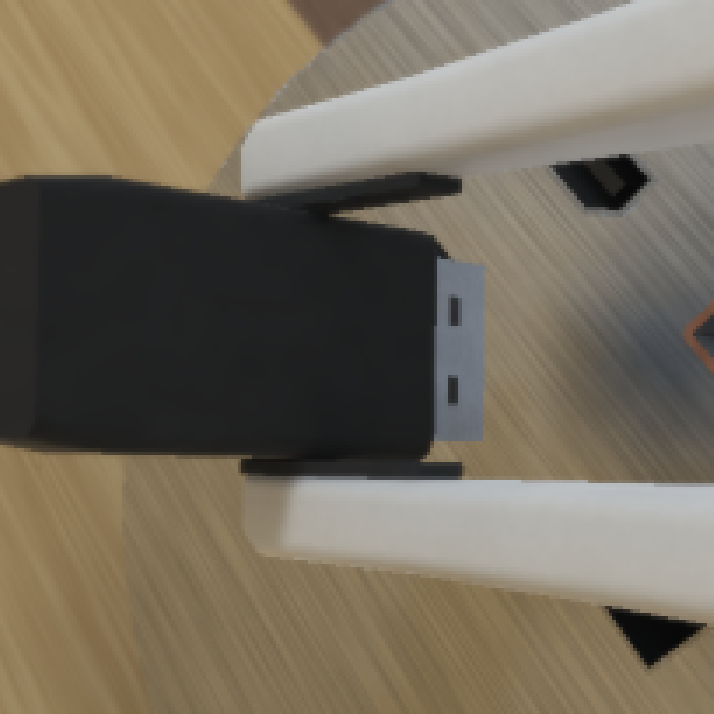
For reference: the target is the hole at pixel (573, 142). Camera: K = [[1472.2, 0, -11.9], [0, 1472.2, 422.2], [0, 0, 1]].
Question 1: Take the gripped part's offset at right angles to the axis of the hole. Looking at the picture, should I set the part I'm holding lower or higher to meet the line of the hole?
higher
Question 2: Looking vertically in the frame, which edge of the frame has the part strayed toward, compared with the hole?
The bottom edge
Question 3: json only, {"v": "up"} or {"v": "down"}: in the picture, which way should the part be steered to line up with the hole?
{"v": "up"}
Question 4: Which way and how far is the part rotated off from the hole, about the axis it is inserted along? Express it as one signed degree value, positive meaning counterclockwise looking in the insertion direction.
-40°
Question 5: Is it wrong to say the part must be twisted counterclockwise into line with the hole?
No
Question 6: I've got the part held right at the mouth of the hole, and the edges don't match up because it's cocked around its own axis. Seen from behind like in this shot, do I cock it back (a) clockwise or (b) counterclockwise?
b
